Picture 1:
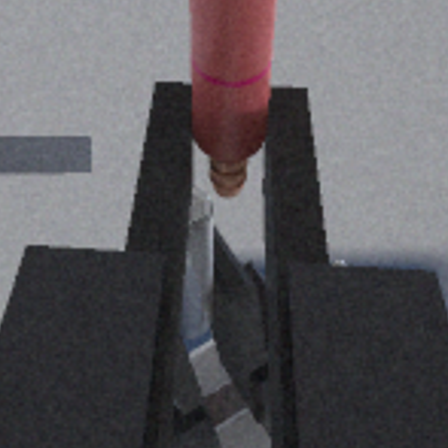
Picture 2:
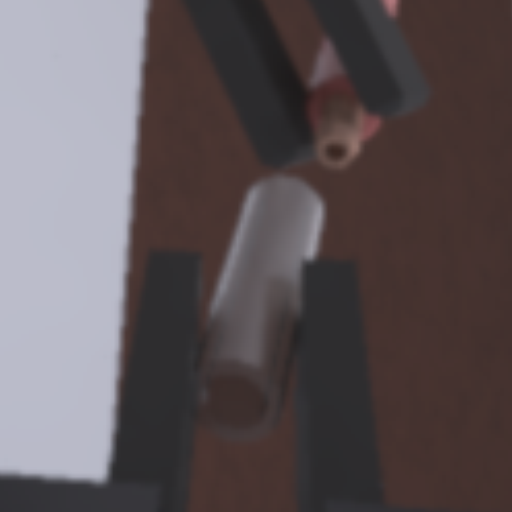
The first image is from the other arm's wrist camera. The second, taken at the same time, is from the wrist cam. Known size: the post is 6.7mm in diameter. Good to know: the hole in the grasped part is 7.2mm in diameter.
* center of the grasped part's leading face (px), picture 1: (184, 207)
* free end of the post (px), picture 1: (227, 185)
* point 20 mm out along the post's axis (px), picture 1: (226, 240)
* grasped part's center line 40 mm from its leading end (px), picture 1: (187, 301)
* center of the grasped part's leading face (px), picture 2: (284, 208)
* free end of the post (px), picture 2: (335, 152)
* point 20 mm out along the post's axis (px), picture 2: (323, 212)
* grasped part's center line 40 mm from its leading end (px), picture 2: (243, 363)
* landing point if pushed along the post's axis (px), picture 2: (292, 178)
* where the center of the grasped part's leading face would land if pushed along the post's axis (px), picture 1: (182, 178)
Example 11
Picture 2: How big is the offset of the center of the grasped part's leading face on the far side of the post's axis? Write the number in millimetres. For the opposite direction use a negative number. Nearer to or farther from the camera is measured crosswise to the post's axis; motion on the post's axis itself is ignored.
6.1
